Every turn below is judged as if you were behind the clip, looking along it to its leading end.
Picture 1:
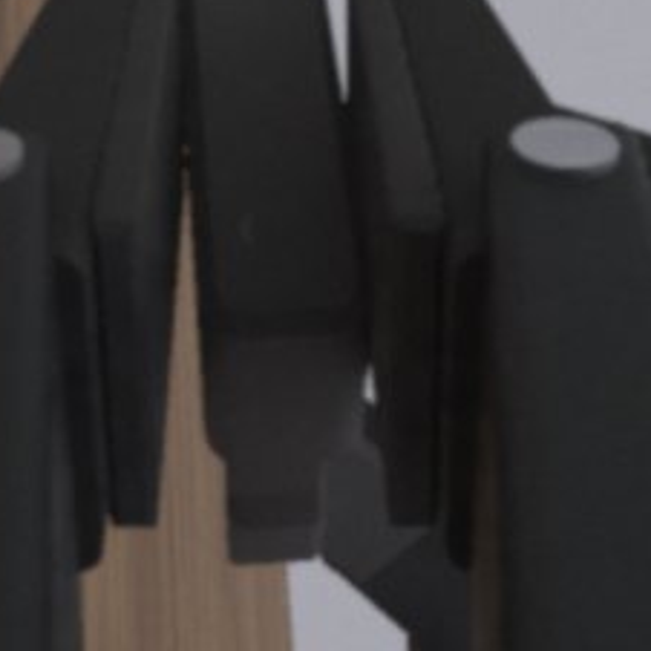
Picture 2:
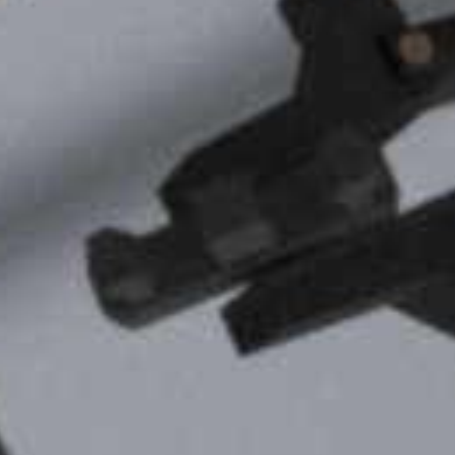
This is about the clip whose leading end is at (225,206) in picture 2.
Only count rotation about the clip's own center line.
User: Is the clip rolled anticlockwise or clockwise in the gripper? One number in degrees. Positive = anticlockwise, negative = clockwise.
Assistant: 4
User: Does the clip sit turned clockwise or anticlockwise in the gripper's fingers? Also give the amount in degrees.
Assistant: 4 degrees anticlockwise
